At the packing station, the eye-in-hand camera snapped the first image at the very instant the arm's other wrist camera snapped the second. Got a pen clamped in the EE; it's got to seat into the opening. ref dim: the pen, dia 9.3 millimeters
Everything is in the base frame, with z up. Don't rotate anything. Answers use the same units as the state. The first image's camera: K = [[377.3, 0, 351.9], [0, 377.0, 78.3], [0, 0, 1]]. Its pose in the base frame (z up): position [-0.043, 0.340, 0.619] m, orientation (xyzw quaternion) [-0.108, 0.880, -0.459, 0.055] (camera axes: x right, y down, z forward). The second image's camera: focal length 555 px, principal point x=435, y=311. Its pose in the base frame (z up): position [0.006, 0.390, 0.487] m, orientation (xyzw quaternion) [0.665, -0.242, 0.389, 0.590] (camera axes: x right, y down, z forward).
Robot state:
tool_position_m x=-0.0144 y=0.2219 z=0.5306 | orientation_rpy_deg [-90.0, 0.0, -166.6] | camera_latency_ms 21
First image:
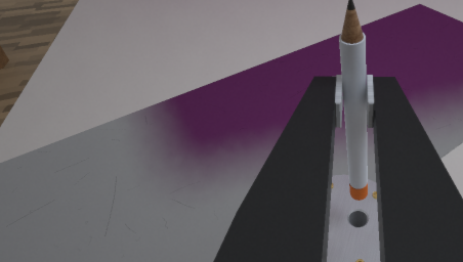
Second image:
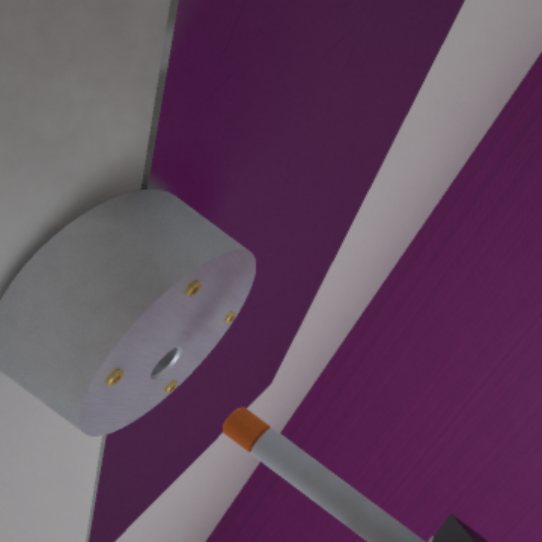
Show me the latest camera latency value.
21 ms
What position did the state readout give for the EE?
x=-0.0144 y=0.2219 z=0.5306
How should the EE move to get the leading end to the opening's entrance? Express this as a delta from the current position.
x=0.0011 y=-0.0037 z=-0.0265
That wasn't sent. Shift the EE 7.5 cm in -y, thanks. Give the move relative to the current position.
x=0.0000 y=-0.0750 z=0.0000
